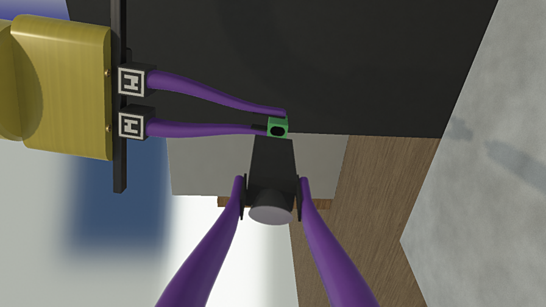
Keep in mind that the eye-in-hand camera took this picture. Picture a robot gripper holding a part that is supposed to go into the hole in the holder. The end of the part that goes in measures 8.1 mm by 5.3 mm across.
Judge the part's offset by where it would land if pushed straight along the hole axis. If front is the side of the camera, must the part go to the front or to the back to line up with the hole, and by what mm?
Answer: To the back, 3.2 mm.
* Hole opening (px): (277, 131)
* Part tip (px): (272, 141)
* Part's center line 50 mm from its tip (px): (271, 184)
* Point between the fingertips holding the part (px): (271, 183)
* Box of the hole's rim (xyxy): [270, 126, 284, 136]
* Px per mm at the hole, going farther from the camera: 1.6
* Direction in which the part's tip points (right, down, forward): [0.01, -0.37, 0.93]
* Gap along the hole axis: 25.6 mm
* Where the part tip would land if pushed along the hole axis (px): (272, 126)
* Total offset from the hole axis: 4.4 mm
